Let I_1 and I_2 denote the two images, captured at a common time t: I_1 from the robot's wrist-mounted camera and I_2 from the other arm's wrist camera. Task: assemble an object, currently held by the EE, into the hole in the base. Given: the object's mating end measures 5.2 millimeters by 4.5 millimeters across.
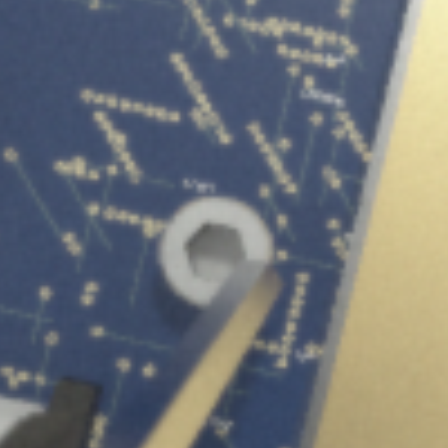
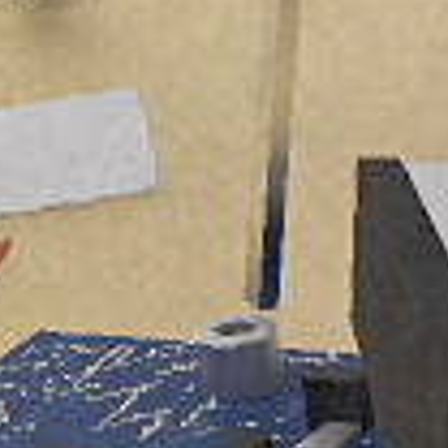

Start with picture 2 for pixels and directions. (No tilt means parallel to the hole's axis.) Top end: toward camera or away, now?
toward
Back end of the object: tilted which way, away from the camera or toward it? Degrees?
Toward the camera, 9°
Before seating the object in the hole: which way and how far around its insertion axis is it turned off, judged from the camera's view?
counterclockwise 13°
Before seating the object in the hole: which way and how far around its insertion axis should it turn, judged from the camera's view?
clockwise 13°
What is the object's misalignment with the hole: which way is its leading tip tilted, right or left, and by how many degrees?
Left, 11 degrees
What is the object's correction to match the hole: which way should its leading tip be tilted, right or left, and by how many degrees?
Right, 11 degrees
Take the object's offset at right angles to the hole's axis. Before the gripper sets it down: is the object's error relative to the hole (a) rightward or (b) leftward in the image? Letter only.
a
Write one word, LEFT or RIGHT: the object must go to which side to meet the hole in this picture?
LEFT
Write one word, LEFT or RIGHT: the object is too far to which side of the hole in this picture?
RIGHT
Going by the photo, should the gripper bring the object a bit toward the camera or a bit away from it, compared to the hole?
A bit toward the camera, 2.7 mm.
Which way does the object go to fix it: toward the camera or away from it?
Toward the camera, 2.7 mm.
